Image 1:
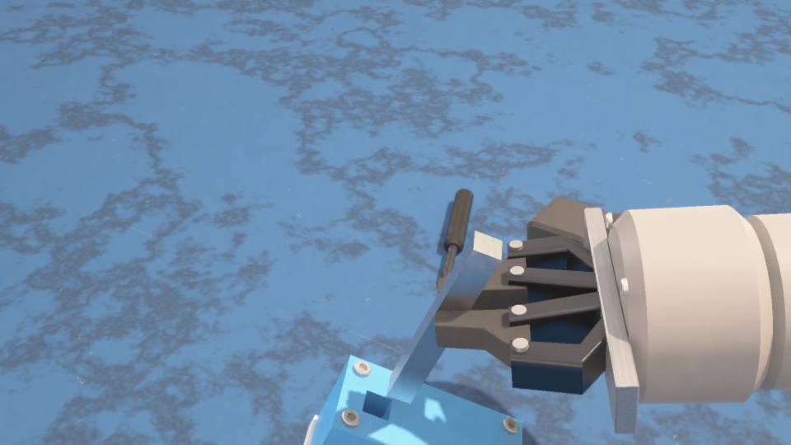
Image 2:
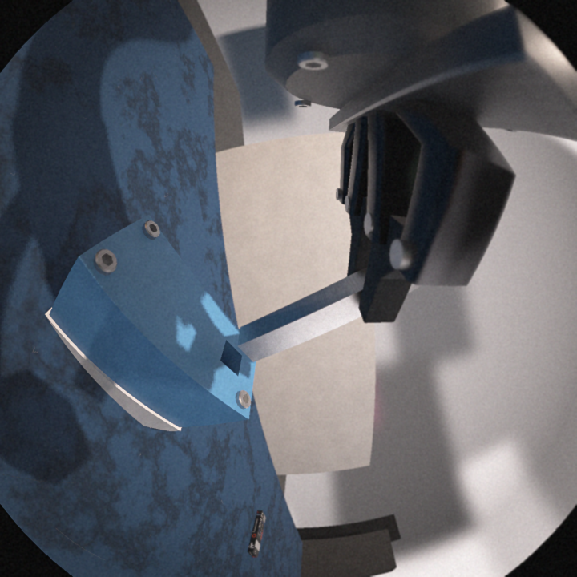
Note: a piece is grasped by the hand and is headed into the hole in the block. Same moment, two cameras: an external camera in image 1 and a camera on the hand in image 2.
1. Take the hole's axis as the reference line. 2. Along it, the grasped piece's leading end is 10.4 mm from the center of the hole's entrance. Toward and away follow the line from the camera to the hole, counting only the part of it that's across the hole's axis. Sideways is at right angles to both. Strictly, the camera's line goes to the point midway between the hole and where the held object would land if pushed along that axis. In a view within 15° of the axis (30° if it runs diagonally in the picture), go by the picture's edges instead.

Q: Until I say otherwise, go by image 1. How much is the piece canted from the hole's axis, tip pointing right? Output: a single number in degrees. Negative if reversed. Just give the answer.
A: 0
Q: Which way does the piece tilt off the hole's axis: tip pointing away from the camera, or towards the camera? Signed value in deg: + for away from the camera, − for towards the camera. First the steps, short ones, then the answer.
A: Tip at (400, 389)
50 mm back along its center line: (454, 299)
If it were straight, that would be at (457, 294)
The difference has a component of 5.7 px towards the camera
At about 1.88 px/mm, that's 5.7 / 1.88 = 3.0 mm
Its back end leans asin(3.0 / 50) = 3° that way, so its tip points away from the camera
Answer: +3
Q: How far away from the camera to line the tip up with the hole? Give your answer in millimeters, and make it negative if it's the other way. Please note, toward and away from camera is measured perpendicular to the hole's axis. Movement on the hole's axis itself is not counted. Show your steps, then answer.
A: Image 1: tip at (400, 389), hole at (377, 405)
Image 2: tip at (246, 344), hole at (232, 358)
Let g be the gap along the axis, d the offset away from image 1's camera, and s the offset to the right in image 1
s ≈ 4.1 mm
In image 1 it looks 8.8 mm out along the axis: 0.69 g + 0.73 d - 0.01 s = 8.8
In image 2 it looks 6.3 mm out along the axis: 0.82 g - 0.52 d - 0.25 s = 6.3
Solving: g = 10.4 mm, d = 2.3 mm
Answer: -2.3
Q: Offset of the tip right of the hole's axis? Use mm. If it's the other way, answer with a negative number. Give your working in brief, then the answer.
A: Tip at (400, 389), hole at (377, 405)
Gap along the axis ≈ 10.4 mm
Pushed straight in, it lands at (389, 407)
Its miss has a component of 11.2 px right
Scale that way ≈ 2.75 px/mm
Offset = 11.2 / 2.75 = 4.1 mm
Answer: +4.1
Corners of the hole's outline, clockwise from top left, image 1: (366, 389), (392, 399), (388, 421), (362, 411)
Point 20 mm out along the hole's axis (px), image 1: (397, 370)
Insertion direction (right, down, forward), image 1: [-0.37, 0.74, 0.57]
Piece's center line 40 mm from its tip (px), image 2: (358, 294)
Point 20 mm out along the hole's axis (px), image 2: (277, 341)
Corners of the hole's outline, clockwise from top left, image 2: (226, 339), (242, 355), (238, 376), (220, 360)
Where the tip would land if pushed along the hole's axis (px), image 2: (223, 353)
